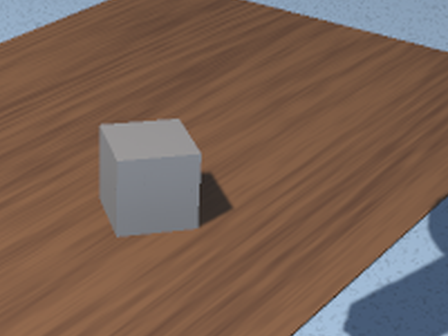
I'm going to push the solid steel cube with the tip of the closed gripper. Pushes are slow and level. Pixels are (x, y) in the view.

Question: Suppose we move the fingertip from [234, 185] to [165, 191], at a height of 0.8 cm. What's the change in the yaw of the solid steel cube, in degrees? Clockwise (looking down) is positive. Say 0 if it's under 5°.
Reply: 0
